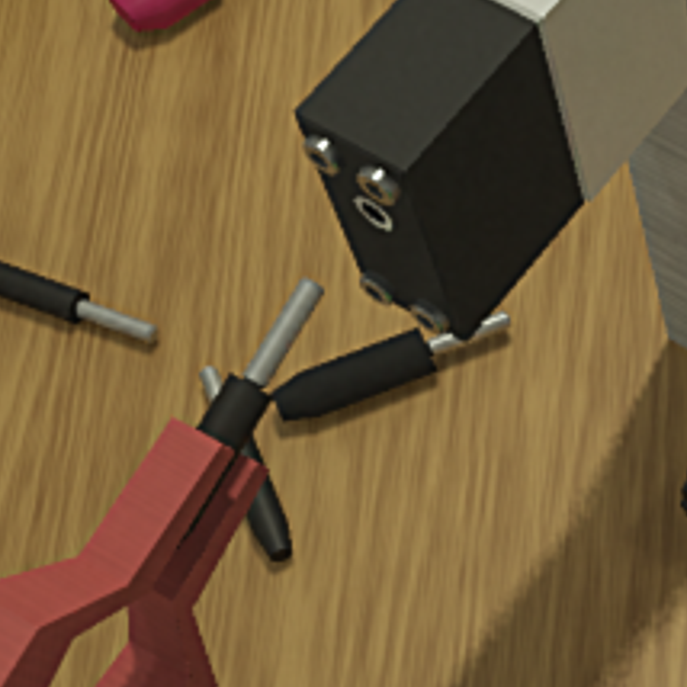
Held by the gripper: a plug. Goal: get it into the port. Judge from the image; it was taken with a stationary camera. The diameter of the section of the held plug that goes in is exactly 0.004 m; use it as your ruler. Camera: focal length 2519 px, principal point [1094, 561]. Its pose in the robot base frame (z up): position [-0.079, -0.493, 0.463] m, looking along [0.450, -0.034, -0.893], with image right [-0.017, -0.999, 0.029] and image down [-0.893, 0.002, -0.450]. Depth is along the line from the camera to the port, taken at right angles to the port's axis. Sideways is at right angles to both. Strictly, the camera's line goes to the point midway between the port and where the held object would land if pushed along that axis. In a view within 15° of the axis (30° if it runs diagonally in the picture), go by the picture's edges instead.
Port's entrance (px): [374, 213]
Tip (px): [314, 282]
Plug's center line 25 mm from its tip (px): [227, 424]
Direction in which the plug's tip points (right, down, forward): [0.49, -0.87, 0.11]
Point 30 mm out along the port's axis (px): [248, 355]
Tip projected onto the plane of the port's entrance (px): [375, 213]
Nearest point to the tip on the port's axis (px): [313, 281]
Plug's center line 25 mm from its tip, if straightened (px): [207, 404]
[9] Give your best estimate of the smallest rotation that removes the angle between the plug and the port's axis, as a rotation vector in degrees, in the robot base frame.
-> [9, 15, -1]
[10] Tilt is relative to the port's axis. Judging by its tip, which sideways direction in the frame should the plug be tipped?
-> Right
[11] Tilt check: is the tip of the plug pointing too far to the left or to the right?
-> left
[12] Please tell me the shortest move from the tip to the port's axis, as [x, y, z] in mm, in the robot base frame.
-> [0.1, 0.2, 0.0]
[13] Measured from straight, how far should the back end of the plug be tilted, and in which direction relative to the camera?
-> 15°, toward the camera
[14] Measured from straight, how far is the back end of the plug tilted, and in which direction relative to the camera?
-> 15°, away from the camera
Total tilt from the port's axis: 18°
